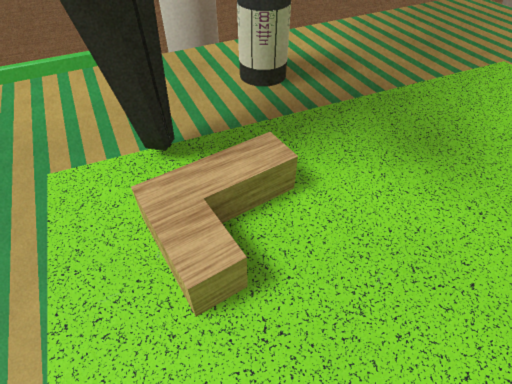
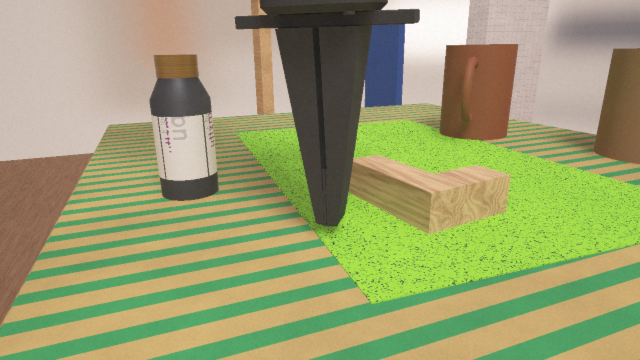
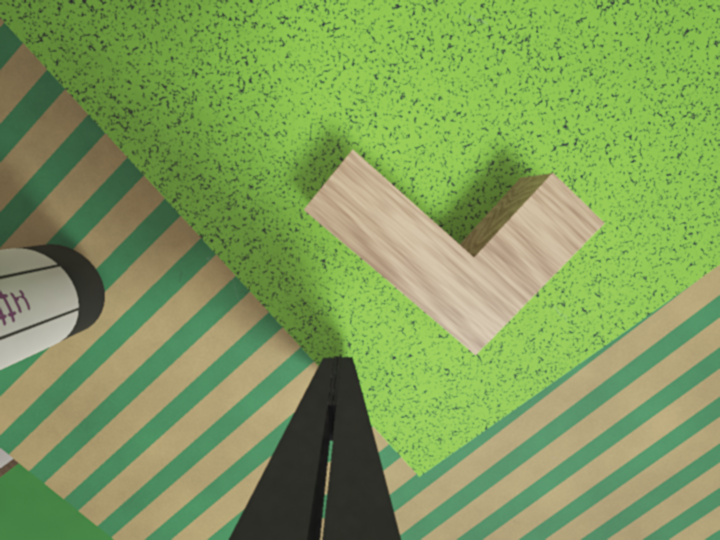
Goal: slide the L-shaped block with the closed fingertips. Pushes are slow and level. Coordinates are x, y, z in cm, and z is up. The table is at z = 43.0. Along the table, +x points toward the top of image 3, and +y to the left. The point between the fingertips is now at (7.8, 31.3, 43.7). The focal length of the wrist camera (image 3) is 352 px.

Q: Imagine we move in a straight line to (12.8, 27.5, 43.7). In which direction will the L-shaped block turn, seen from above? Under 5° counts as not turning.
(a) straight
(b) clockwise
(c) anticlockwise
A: a

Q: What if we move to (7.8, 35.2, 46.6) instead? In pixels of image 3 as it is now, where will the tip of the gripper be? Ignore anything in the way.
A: (224, 409)

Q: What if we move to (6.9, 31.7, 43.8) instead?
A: (329, 390)

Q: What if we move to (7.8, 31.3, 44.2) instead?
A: (337, 376)
